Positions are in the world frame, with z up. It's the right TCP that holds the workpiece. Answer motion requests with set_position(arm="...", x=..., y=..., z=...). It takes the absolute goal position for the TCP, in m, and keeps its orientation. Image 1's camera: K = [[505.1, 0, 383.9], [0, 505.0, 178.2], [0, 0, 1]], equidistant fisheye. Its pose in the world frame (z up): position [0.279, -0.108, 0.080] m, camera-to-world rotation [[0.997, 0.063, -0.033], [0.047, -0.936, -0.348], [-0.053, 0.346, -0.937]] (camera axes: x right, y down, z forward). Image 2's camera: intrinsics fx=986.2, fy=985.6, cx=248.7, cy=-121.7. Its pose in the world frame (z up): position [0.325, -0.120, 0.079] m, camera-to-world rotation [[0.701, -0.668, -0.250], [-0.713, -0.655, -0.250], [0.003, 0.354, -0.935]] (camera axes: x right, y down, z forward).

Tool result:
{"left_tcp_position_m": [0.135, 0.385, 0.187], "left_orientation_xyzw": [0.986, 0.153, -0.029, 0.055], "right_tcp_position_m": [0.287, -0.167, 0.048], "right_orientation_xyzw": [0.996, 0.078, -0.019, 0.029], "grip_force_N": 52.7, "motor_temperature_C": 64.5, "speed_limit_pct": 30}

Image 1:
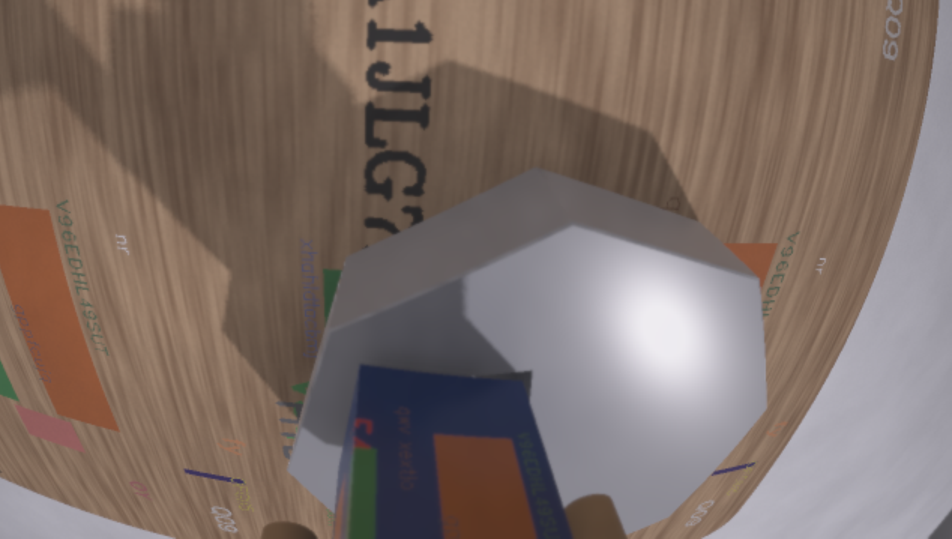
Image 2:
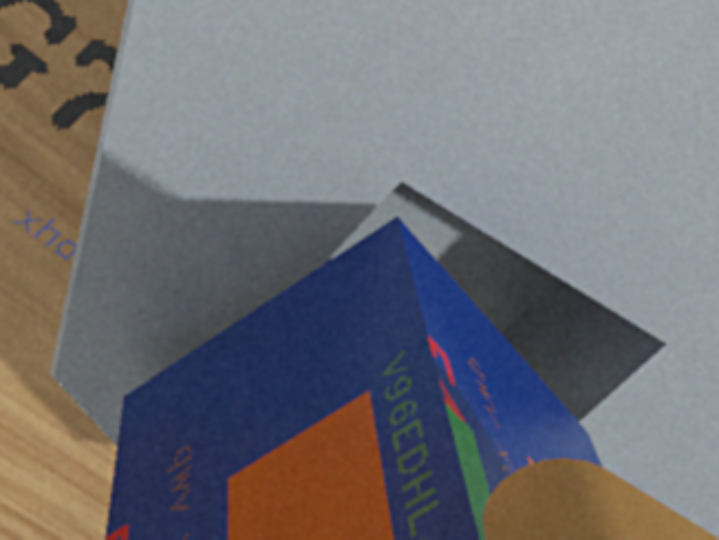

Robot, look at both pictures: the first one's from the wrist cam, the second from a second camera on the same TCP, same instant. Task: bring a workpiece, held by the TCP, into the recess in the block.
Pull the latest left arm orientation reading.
[0.986, 0.153, -0.029, 0.055]
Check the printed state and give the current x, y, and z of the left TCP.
[0.135, 0.385, 0.187]
